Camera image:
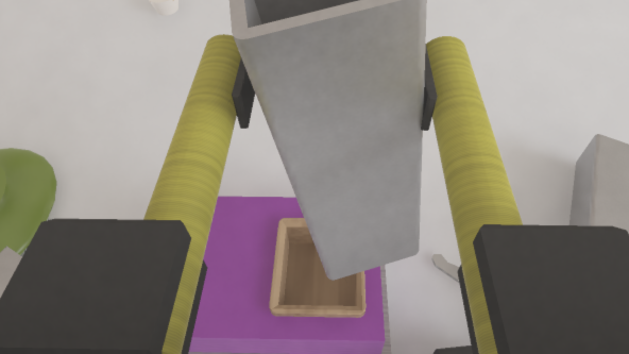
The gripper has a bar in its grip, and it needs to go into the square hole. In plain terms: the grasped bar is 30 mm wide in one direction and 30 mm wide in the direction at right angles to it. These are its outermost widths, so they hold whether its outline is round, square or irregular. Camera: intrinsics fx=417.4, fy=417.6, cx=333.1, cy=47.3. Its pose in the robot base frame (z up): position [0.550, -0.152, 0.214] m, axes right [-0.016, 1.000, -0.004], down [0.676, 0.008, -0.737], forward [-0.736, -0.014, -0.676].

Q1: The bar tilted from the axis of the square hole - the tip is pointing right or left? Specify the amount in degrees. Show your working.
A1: Tip at (361, 221)
50 mm back along its center line: (345, 133)
If it were straight, that would be at (369, 130)
The difference has a component of 24.4 px left
At about 3.97 px/mm, that's 24.4 / 3.97 = 6.1 mm
Its top leans asin(6.1 / 50) = 7° that way, so its tip points right
Answer: Right, 7°
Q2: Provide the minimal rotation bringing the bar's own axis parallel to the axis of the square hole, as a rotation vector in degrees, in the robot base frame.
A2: [-7, -1, 0]
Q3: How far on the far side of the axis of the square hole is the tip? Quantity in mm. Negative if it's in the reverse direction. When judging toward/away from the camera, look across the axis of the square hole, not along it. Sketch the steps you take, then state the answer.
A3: Tip at (361, 221), square hole at (319, 261)
Gap along the axis ≈ 47.2 mm
Pushed straight in, it lands at (356, 273)
Its miss has a component of 11.2 px toward the camera
Scale that way ≈ 2.57 px/mm
Offset = 11.2 / 2.57 = 4.4 mm
Answer: -4.4
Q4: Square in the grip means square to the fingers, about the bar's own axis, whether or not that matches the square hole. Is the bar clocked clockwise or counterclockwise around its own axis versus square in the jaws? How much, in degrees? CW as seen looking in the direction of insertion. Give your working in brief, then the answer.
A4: Across its tip, its midline runs from (317, 234) to (404, 208)
Square in the fingers, that would run from (317, 223) to (406, 219)
So it's rolled about 14° counterclockwise
Answer: Counterclockwise, 14°
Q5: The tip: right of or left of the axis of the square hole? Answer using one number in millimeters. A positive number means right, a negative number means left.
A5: 15.6
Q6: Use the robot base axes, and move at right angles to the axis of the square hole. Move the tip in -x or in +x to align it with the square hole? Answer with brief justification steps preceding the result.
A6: Move right ≈ -15.6 mm, along [0.00, 1.00, 0.00]
Move away from the camera ≈ 4.3 mm, along [-1.00, 0.00, 0.00]
x: -15.6 × 0.0 + 4.3 × -1.0 = -4.3 mm
Answer: -x
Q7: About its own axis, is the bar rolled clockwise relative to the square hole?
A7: No
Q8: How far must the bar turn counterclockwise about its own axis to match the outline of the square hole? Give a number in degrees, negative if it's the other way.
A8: -14
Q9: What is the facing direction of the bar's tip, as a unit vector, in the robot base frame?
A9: [-0.01, 0.12, -0.99]
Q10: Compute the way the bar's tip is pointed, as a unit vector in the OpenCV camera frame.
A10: [0.13, 0.72, 0.68]
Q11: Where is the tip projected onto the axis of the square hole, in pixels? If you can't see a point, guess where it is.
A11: (315, 208)
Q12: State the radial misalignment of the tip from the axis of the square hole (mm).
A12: 16.2 mm
